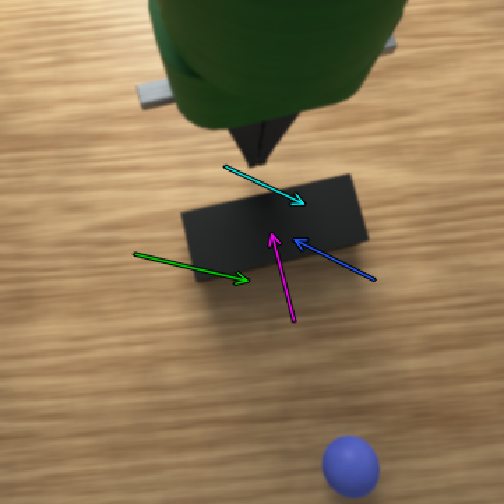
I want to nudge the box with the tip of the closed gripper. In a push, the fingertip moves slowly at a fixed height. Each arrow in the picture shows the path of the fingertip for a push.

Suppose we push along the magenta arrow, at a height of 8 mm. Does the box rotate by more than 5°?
No.
